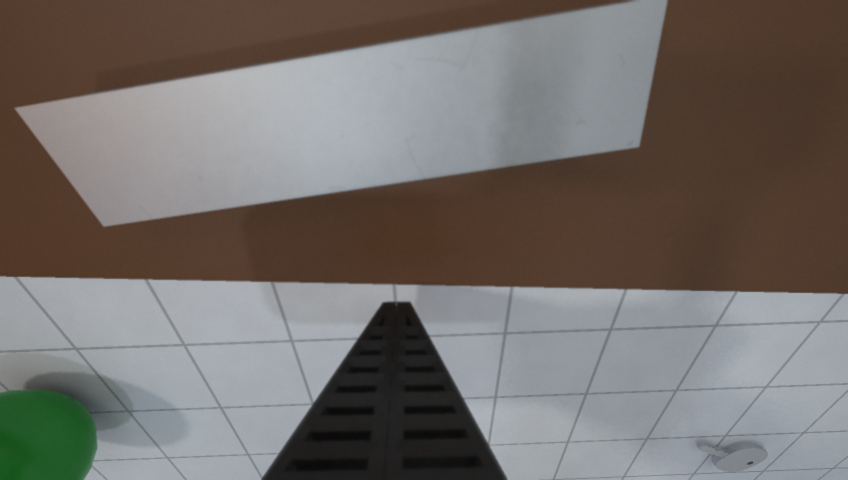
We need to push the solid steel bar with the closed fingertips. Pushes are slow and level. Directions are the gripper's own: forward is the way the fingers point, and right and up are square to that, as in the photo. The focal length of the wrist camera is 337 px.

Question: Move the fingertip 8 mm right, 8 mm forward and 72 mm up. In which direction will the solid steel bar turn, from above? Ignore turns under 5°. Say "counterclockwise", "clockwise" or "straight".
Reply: counterclockwise

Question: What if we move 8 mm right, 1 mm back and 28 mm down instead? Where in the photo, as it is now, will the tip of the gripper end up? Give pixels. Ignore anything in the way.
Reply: (418, 361)

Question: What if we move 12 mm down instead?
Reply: (398, 333)
